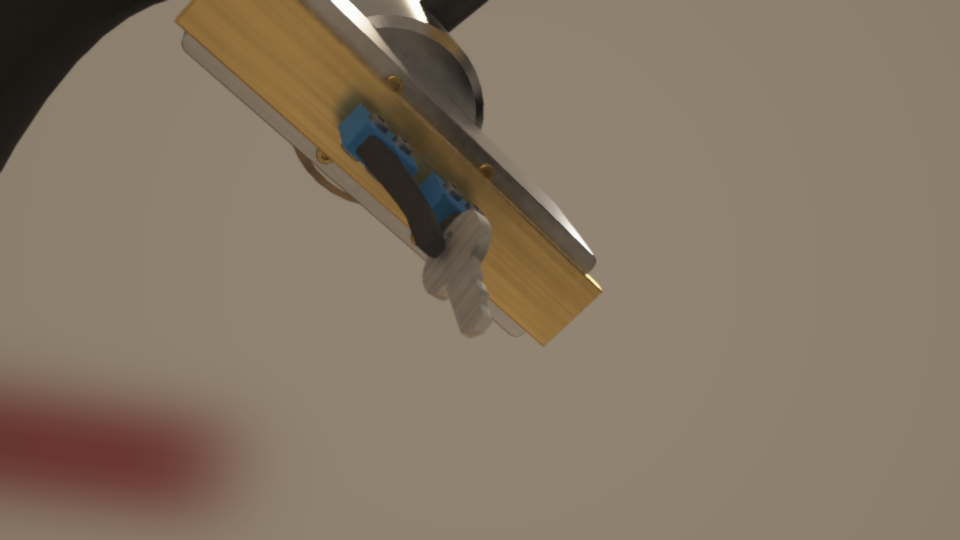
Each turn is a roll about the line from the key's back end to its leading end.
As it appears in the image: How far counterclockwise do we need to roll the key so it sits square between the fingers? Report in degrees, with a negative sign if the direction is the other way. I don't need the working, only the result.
-9

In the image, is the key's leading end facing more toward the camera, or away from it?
toward

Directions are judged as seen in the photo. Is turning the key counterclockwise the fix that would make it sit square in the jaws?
no

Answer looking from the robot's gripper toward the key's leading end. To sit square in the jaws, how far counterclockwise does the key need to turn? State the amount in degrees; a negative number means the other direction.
9
